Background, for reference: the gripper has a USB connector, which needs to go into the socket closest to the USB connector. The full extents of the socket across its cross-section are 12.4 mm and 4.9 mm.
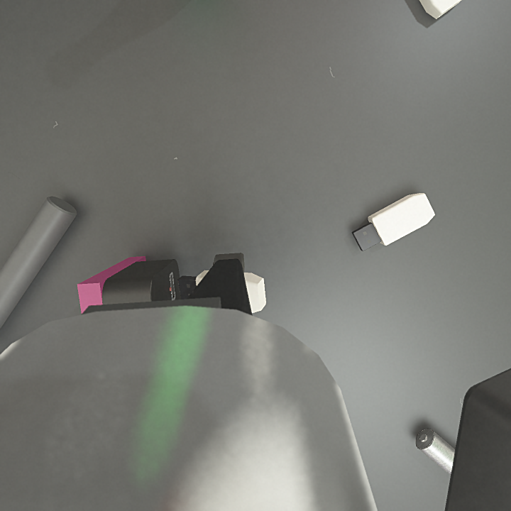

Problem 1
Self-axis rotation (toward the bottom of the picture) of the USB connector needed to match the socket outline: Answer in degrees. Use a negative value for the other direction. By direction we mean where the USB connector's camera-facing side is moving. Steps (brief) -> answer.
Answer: Across its tip, its midline runs from x=179, y=277 to x=183, y=298
Matched to the socket, that would run from x=181, y=276 to x=182, y=299
So it's rolled about 11° toward the bottom of the picture
=> -11
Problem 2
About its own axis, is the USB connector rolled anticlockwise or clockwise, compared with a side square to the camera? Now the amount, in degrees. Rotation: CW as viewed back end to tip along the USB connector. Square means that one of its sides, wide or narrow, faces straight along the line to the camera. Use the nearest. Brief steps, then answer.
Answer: Across its tip, its midline runs from x=179, y=277 to x=183, y=298
Square to the camera, that would run from x=182, y=276 to x=180, y=299
So it's rolled about 27° anticlockwise
=> anticlockwise, 27°
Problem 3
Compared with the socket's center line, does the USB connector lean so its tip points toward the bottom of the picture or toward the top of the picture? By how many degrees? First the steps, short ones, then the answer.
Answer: Tip at x=181, y=288
30 mm back along its center line: x=235, y=292
If it were straight, that would be at x=240, y=284
The difference has a component of 7.5 px toward the bottom of the picture
At about 2.04 px/mm, that's 7.5 / 2.04 = 3.7 mm
Its back end leans asin(3.7 / 30) = 7° that way, so its tip points toward the top of the picture
=> up, 7°
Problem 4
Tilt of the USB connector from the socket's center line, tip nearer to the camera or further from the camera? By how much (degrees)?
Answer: further, 20°
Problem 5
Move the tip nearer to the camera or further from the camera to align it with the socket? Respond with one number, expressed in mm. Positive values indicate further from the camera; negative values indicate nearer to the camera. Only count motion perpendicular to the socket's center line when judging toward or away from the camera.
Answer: 5.5
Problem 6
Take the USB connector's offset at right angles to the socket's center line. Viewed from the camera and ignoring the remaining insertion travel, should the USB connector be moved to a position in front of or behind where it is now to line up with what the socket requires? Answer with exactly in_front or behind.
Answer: behind
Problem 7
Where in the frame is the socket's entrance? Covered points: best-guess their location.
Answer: x=172, y=286
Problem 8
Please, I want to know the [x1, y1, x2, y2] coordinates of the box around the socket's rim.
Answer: [170, 273, 174, 299]
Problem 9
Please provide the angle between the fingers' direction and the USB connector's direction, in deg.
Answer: 69°
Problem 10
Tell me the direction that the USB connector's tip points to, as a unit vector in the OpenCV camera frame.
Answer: [-0.93, -0.04, 0.38]
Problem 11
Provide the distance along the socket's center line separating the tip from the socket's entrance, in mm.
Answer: 6.0 mm
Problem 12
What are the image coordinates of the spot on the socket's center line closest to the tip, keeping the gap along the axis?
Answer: x=183, y=285
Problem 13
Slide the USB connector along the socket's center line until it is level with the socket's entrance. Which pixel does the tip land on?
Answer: x=170, y=288
